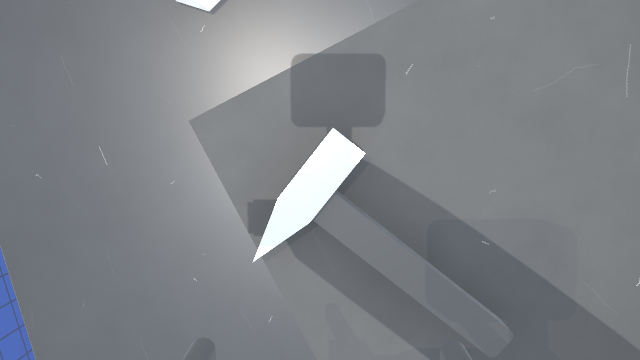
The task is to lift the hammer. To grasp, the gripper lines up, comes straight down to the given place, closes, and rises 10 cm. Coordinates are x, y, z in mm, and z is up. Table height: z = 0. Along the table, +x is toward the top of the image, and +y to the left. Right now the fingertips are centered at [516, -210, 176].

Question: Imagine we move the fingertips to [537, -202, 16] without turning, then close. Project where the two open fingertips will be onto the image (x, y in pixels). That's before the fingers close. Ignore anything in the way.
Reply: [266, 196] and [364, 197]

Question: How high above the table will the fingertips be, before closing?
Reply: 16 mm

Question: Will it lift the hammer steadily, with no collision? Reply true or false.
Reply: true
